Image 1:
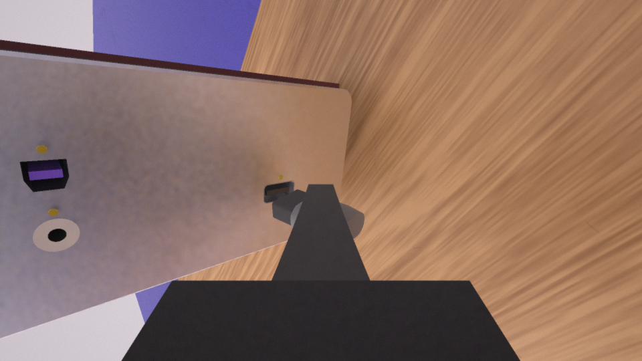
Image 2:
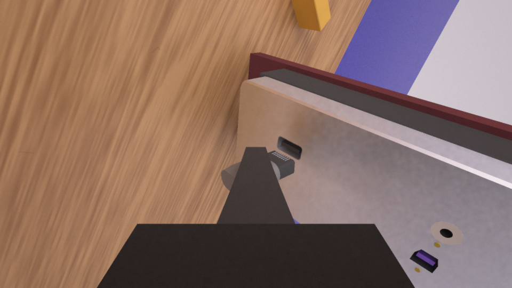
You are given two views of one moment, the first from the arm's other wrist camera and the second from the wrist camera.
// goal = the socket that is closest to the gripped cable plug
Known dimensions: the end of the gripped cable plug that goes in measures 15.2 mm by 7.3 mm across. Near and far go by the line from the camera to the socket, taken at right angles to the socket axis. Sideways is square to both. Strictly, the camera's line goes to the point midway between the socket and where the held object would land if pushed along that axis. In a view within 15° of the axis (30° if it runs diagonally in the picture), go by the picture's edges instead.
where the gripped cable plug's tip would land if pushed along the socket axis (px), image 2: [297, 153]
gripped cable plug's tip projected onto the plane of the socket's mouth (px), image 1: [268, 193]

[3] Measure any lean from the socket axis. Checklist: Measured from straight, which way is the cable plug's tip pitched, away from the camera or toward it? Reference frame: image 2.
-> The tip is pitched 6° toward the camera.

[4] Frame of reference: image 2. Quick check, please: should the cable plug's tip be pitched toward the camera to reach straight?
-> No
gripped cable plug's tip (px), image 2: [283, 161]
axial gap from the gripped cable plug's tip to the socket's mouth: 12.3 mm
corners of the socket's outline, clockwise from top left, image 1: [264, 185], [294, 180], [292, 197], [263, 203]
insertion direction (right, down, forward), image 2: [0.69, -0.32, 0.65]
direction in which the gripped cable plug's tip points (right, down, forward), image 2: [0.78, -0.26, 0.56]
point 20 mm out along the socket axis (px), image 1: [309, 207]

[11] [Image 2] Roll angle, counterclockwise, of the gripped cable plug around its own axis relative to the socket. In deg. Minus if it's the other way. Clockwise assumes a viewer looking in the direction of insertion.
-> 9
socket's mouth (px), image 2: [289, 147]
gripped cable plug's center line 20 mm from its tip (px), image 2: [251, 174]

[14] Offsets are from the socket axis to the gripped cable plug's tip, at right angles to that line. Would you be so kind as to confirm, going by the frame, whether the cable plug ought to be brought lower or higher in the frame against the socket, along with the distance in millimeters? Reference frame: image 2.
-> Higher, 4.7 mm

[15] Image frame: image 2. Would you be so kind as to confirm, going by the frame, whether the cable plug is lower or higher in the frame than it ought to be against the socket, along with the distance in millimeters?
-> Lower, 4.7 mm
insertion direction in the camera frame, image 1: [-0.69, -0.28, 0.67]
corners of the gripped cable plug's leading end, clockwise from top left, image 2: [273, 149], [295, 160], [294, 173], [273, 162]

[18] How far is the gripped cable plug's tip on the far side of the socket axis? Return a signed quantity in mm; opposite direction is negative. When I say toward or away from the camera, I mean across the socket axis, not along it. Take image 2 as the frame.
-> -3.6

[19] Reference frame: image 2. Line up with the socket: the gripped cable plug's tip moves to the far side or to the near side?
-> far side
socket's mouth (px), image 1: [279, 191]
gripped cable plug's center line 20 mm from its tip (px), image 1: [325, 218]
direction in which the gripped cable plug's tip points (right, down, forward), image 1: [-0.78, -0.25, 0.57]
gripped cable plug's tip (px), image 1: [285, 203]

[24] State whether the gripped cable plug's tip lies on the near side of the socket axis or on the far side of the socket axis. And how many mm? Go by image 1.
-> 5.2 mm to the near side

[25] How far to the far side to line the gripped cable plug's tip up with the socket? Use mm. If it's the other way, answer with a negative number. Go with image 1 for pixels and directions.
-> 5.2
